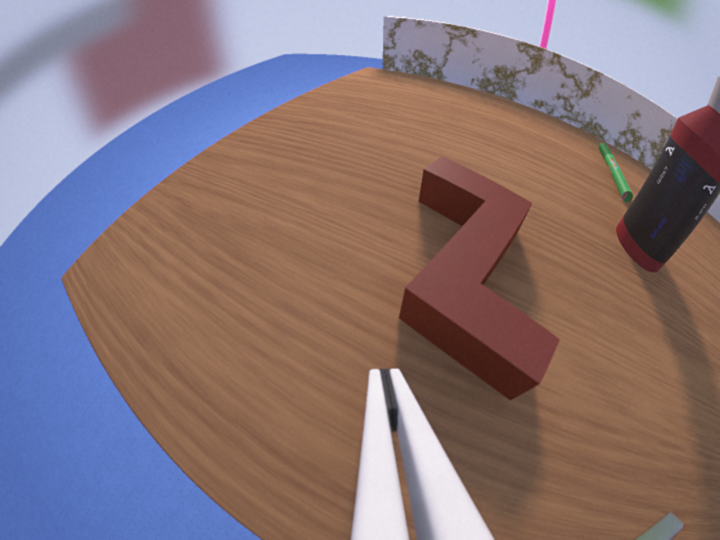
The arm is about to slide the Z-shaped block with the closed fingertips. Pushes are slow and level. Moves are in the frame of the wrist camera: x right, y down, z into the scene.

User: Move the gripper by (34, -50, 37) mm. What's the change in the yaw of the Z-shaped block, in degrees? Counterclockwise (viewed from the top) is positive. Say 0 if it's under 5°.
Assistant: -8

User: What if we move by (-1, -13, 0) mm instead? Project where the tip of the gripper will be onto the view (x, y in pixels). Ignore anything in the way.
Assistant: (383, 351)

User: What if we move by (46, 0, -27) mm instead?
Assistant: (503, 394)
